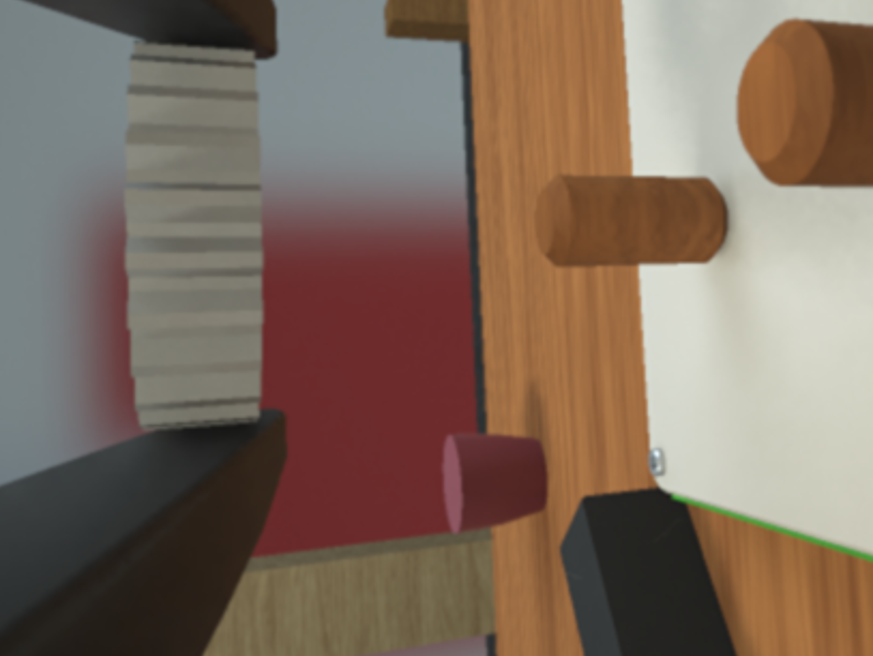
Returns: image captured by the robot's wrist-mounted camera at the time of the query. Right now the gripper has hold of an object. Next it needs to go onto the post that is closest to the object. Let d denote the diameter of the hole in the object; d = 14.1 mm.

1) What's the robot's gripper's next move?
Tilt the object's tail end 3° further from the camera, pivoting on its leading end. Shift the object 2 mm toward the top of the picture and 1 mm further from the camera. Then slide it straight on.
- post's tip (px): (544, 221)
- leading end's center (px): (253, 236)
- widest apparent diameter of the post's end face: 65 px
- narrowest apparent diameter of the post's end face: 18 px
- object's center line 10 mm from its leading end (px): (169, 236)
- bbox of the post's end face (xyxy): [535, 188, 553, 254]
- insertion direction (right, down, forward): [0.93, -0.02, 0.36]
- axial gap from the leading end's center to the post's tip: 40 mm
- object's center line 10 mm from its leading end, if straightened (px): (169, 237)
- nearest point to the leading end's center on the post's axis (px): (253, 223)
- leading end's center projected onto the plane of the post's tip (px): (545, 232)
